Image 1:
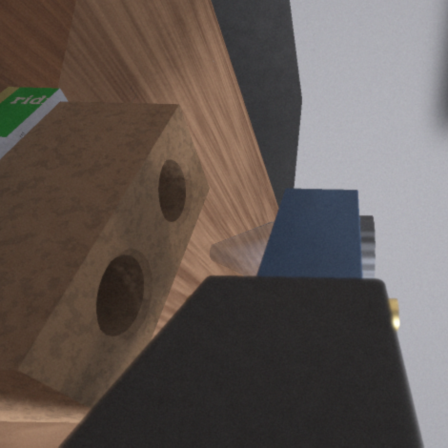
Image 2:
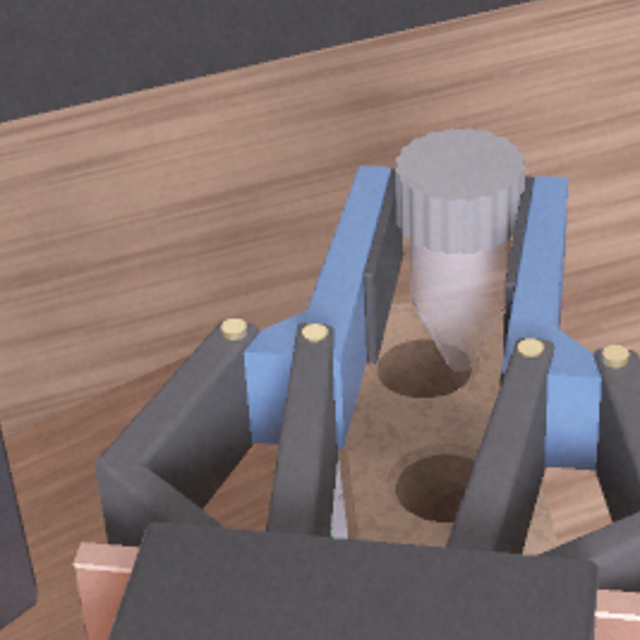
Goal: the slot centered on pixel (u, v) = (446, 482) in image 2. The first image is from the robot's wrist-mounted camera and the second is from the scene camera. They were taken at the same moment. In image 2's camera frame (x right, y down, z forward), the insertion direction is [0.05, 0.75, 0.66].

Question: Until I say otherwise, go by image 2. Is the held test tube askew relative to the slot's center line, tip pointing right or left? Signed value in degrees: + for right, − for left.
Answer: 0
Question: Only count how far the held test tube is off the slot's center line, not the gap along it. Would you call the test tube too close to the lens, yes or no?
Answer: No
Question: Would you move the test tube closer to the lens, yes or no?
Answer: Yes
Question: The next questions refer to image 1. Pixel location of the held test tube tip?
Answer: [212, 252]
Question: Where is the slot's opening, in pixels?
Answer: [128, 294]
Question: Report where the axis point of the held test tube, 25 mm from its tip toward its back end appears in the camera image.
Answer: [290, 254]
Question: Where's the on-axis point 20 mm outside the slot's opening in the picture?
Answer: [201, 296]
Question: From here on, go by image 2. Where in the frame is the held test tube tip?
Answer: [460, 364]
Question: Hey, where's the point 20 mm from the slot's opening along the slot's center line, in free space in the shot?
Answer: [445, 410]
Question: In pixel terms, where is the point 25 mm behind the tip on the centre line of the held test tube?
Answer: [460, 270]
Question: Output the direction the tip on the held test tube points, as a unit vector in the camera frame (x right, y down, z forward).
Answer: [0.05, 0.75, 0.66]
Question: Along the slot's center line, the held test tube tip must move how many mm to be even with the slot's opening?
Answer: 16.8 mm
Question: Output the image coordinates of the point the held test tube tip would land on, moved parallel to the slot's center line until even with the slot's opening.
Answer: [460, 423]
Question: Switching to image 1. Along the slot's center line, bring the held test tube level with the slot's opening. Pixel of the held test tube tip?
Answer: [159, 251]
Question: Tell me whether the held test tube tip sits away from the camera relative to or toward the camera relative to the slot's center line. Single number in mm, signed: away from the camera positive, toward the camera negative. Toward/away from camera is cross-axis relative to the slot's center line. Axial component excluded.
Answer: 14.7
